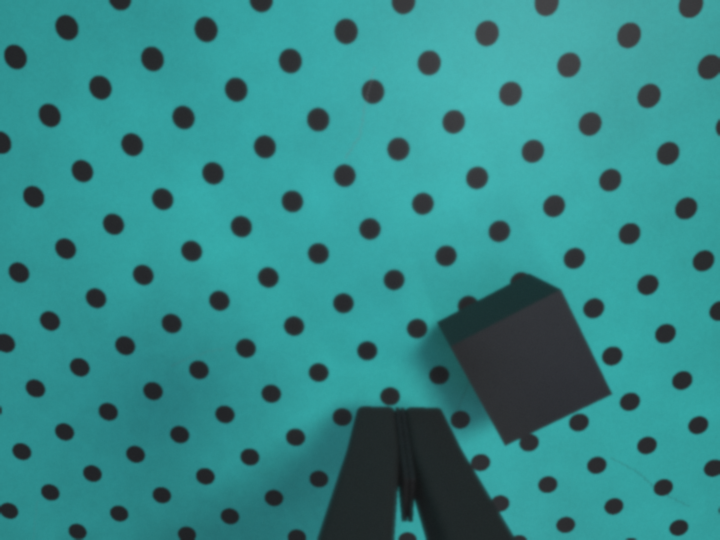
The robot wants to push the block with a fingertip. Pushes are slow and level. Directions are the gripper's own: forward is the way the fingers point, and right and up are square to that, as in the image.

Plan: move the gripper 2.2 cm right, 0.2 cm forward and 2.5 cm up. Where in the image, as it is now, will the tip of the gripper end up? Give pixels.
[492, 335]

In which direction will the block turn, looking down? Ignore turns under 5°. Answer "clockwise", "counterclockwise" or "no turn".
clockwise
